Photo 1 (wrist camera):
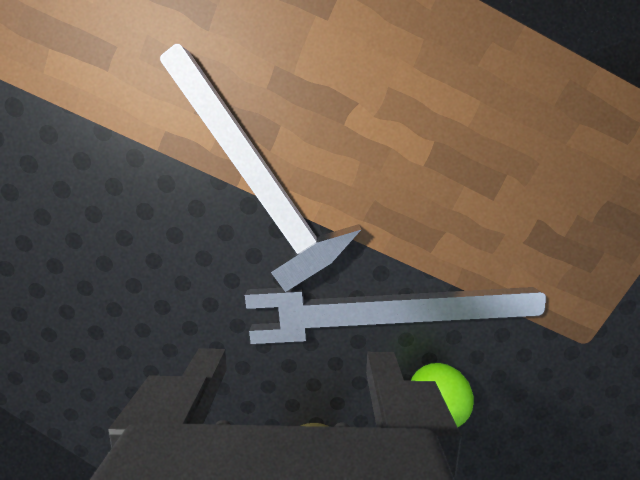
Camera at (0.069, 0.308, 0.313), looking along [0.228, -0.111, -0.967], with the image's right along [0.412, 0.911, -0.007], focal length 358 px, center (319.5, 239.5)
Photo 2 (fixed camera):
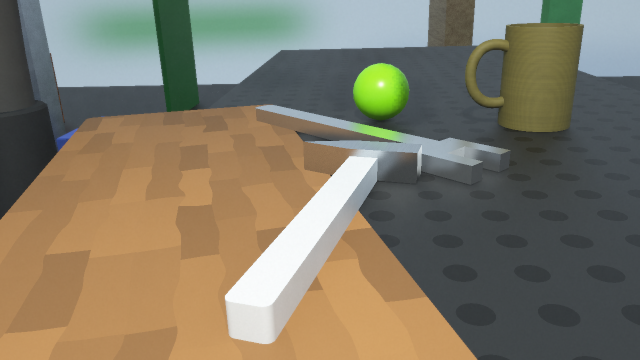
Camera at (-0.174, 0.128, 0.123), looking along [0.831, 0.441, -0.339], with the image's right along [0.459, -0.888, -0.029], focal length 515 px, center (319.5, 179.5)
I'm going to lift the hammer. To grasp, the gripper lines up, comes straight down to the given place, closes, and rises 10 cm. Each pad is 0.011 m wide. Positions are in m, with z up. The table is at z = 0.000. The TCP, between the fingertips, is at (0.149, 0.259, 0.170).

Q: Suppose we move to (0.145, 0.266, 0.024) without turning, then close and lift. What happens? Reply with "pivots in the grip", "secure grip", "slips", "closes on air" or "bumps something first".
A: closes on air

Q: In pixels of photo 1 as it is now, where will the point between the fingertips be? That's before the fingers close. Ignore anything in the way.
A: (313, 252)

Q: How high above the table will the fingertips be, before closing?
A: 0.024 m
